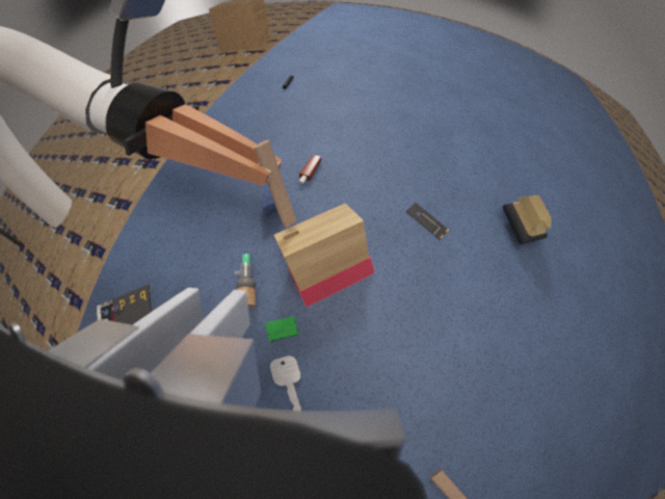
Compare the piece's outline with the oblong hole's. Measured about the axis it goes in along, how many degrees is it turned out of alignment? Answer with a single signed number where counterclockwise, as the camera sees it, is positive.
+23 degrees
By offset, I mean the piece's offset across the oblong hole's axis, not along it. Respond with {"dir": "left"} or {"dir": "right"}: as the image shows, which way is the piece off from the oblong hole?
{"dir": "right"}
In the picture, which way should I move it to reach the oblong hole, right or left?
left
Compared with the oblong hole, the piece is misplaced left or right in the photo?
Right
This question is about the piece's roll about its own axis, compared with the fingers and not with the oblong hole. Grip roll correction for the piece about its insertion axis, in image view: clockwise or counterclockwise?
counterclockwise
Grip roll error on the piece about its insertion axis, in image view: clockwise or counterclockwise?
clockwise
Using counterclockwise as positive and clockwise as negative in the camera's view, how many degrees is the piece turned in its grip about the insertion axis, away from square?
-24°
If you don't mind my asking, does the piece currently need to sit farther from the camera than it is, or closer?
closer
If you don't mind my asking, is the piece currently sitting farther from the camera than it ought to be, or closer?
farther
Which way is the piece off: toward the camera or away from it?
Away from the camera, 8 mm.
